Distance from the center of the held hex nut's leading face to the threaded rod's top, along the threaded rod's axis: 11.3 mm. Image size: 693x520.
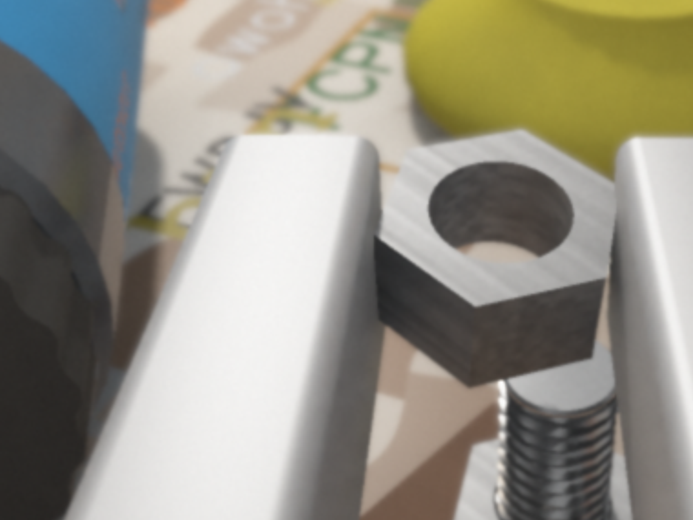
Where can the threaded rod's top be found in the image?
[560, 368]

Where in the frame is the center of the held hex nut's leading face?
[493, 292]

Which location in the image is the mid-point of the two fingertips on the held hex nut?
[497, 237]

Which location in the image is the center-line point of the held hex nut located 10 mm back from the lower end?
[500, 211]

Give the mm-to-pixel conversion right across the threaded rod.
10.4

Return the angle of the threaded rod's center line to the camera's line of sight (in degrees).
46

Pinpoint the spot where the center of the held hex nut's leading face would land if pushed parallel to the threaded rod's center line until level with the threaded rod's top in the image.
[491, 384]

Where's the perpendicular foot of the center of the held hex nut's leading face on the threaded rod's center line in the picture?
[566, 276]

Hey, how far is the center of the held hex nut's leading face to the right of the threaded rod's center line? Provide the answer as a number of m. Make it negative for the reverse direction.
-0.0066

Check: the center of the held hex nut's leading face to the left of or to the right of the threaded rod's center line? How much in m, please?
0.0066 m left

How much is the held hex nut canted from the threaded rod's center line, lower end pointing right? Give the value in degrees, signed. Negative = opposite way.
-3

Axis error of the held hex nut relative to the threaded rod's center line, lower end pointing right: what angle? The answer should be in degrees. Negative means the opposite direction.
-3

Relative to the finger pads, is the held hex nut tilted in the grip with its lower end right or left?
Left

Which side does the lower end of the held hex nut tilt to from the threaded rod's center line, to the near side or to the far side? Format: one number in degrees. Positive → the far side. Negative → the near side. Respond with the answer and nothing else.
7

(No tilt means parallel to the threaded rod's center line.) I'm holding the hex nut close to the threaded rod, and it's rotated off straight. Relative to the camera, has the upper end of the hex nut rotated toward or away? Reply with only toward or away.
toward

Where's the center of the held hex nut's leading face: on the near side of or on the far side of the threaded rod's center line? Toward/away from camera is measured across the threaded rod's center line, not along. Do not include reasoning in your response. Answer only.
Near side

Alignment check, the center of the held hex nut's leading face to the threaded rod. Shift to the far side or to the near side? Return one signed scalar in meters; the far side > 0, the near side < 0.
0.0027
